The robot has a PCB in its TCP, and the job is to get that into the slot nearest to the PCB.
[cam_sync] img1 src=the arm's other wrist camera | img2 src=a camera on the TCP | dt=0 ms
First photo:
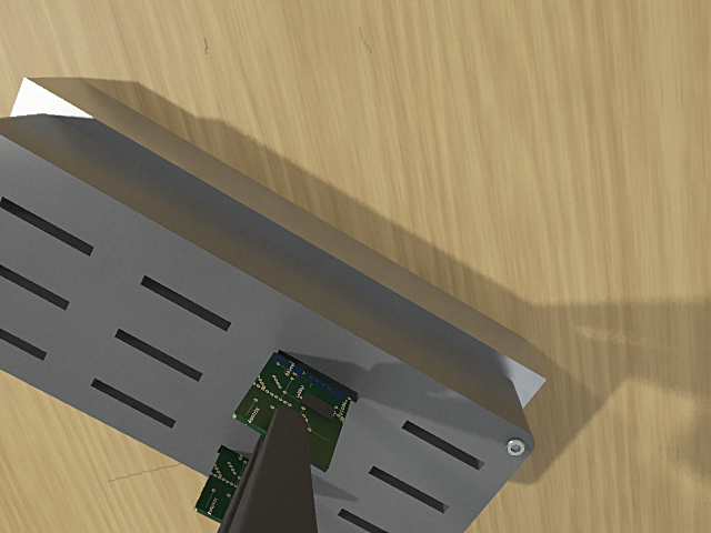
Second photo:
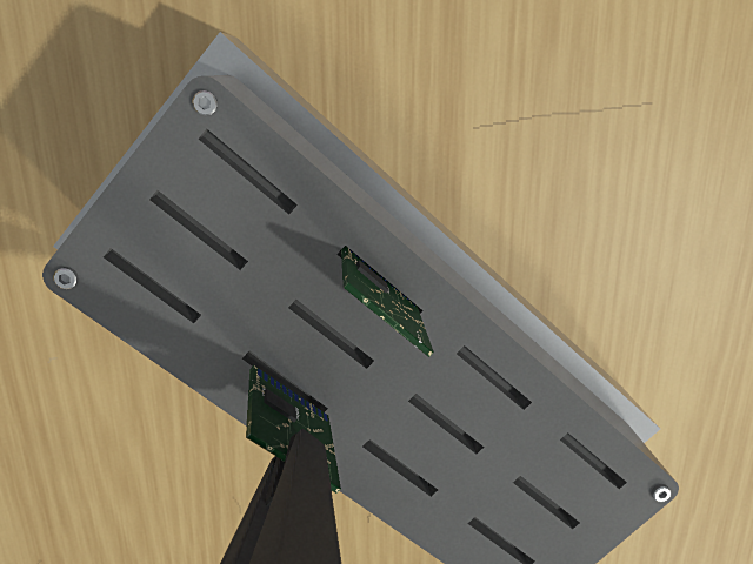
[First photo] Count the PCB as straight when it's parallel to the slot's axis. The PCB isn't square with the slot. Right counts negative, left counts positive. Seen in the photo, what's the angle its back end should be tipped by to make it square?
-5.4°
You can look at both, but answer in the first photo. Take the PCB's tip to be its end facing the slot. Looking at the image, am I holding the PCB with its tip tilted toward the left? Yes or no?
No
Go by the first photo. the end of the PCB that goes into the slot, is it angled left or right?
right
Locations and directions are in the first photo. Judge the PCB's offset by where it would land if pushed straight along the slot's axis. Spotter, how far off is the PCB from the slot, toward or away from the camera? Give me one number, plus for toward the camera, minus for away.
+0.7 mm
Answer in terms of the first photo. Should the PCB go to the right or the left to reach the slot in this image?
The right
